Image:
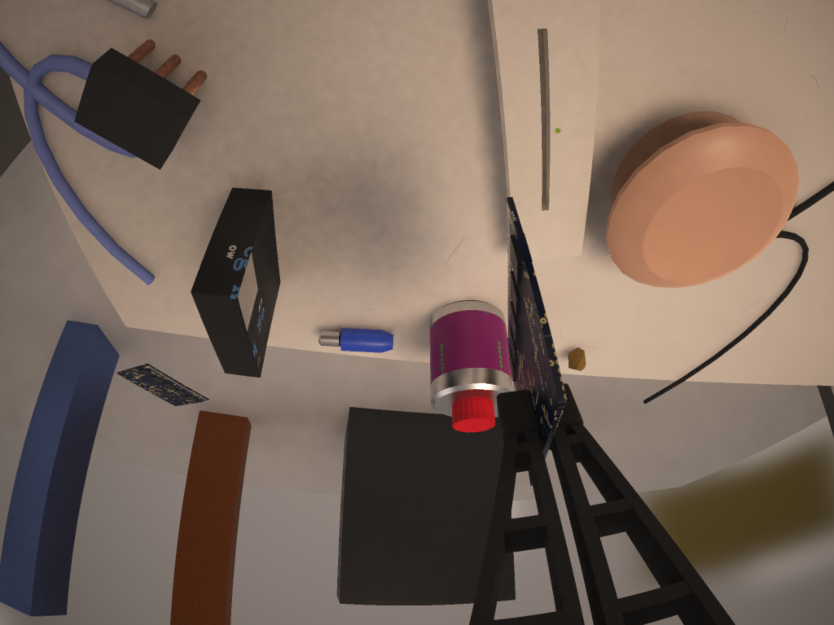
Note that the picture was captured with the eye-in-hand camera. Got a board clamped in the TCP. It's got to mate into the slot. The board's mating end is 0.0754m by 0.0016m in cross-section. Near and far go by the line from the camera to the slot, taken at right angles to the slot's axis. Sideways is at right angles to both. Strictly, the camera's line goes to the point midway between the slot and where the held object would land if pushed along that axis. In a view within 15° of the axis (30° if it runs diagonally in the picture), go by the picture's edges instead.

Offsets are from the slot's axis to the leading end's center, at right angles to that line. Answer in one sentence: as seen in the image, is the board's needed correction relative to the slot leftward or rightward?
Its needed correction is rightward.

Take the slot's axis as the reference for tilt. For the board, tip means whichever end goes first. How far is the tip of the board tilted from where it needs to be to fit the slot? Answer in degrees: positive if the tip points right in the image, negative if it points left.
-3°

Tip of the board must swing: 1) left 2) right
2

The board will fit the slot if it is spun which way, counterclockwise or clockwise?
counterclockwise

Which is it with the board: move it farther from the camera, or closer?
Move it closer to the camera, 23 mm.

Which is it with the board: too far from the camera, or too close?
Too far from the camera, 23 mm.
